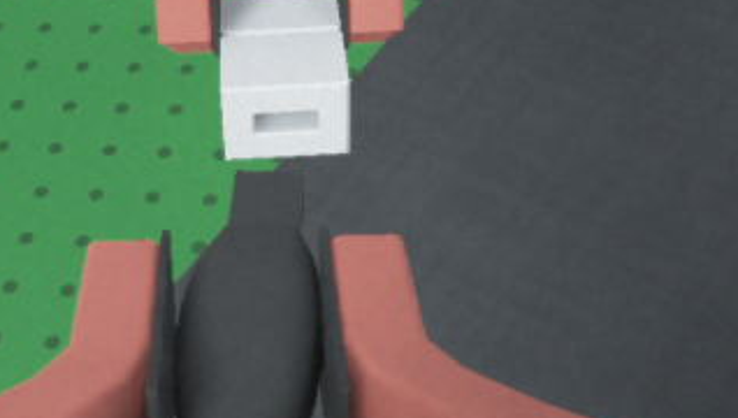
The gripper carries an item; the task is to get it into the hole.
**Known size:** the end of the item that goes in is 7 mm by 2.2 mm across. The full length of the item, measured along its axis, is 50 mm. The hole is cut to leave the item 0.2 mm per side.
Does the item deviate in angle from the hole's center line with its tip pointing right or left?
right

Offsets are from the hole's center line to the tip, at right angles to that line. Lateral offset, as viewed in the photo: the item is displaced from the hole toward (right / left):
Left

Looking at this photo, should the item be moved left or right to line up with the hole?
It should be moved right.

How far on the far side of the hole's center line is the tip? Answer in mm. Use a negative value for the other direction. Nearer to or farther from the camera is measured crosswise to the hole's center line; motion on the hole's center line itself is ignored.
-4

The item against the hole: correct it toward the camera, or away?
away

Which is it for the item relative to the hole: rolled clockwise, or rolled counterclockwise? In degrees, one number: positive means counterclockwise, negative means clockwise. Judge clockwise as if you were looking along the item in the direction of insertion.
-2

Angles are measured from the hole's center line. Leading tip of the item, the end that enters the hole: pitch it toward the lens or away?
Away

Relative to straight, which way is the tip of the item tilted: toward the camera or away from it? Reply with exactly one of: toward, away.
toward

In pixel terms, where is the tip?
(270, 179)

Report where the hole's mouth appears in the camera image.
(286, 123)

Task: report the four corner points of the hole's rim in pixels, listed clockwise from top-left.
(253, 115), (318, 111), (319, 130), (254, 134)

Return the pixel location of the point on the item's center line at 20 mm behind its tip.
(253, 313)

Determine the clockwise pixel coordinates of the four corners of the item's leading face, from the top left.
(235, 169), (305, 171), (305, 189), (236, 186)

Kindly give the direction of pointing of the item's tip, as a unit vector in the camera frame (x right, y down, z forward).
[0.10, -0.64, 0.76]

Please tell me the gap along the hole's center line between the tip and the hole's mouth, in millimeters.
18

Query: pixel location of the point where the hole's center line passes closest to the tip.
(293, 214)

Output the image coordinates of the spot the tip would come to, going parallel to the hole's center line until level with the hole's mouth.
(265, 89)

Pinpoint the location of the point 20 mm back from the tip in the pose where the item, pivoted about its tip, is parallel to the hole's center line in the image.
(277, 304)
